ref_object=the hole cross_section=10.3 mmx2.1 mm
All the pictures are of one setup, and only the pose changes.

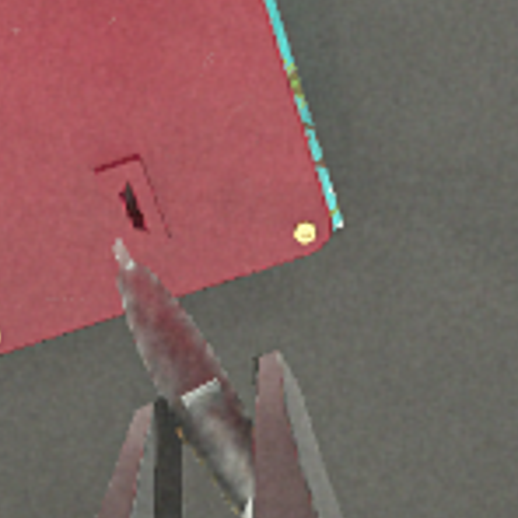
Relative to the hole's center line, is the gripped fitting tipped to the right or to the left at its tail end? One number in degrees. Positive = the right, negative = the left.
10
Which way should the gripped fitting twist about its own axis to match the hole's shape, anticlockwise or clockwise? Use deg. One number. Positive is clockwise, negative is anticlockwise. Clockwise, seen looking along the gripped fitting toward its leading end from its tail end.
4
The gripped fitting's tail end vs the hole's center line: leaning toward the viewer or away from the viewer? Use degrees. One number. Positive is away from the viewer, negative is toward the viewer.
-2
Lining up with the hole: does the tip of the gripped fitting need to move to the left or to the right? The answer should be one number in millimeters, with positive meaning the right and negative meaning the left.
2.4
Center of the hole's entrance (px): x=132, y=209
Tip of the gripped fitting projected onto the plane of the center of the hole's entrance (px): x=116, y=193

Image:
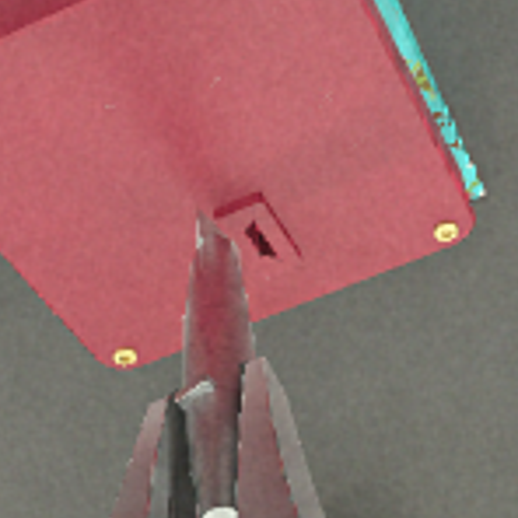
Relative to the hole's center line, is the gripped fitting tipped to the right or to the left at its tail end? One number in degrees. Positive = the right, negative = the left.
-3
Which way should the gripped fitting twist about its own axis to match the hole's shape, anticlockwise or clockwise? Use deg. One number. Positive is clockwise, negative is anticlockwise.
15
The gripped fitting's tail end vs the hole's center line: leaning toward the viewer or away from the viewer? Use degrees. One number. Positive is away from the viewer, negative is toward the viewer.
-19
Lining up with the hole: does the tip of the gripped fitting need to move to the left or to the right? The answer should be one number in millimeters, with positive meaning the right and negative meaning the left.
6.9
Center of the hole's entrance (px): x=259, y=243
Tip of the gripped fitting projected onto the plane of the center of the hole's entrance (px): x=212, y=219

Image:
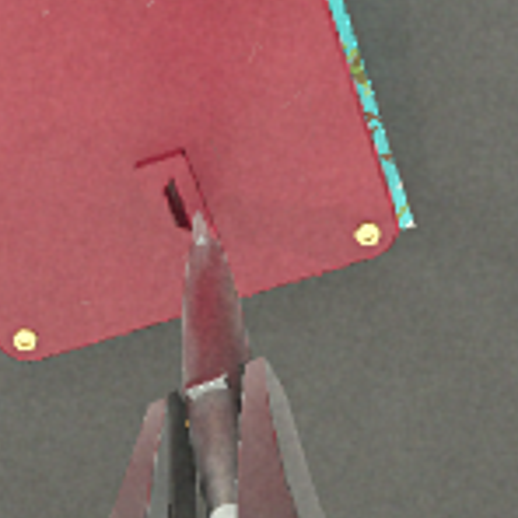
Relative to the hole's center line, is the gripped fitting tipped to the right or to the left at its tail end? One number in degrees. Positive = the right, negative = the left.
2
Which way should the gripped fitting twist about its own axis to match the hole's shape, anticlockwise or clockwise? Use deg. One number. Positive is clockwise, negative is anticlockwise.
2
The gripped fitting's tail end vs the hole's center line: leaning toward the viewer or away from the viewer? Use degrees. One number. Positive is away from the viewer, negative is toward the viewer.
-1
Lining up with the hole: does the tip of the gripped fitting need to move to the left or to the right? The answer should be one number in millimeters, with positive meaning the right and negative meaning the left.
-4.5
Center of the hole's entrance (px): x=176, y=208
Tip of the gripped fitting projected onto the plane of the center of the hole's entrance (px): x=204, y=222
